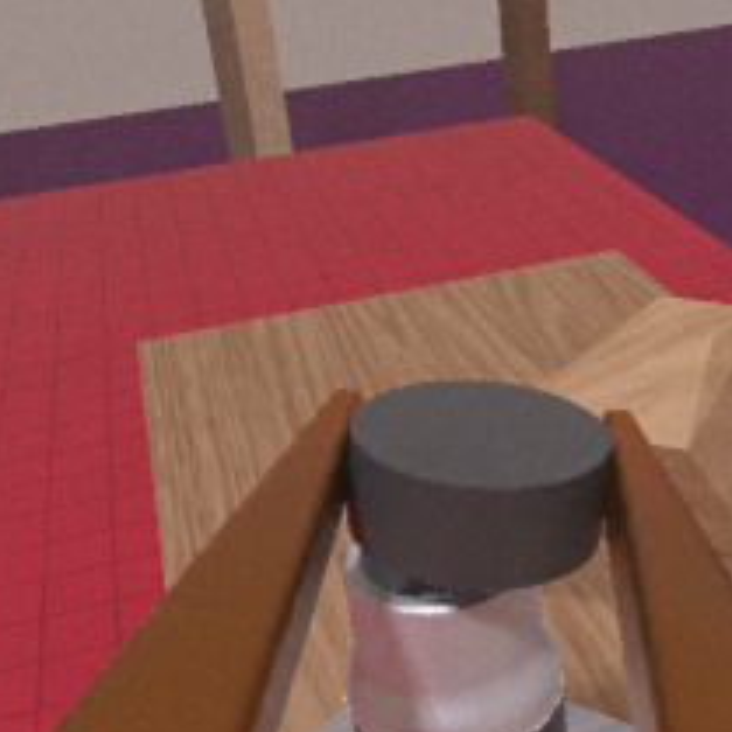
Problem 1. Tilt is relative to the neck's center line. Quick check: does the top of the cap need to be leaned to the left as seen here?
Yes.
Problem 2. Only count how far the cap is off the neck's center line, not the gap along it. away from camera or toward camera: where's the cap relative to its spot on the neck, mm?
toward camera, 4 mm
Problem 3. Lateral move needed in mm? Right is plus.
-5 mm
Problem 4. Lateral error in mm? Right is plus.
5 mm
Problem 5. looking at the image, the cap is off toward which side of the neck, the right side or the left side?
the right side
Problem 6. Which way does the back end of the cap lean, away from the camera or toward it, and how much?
Away from the camera, 4.3 degrees.
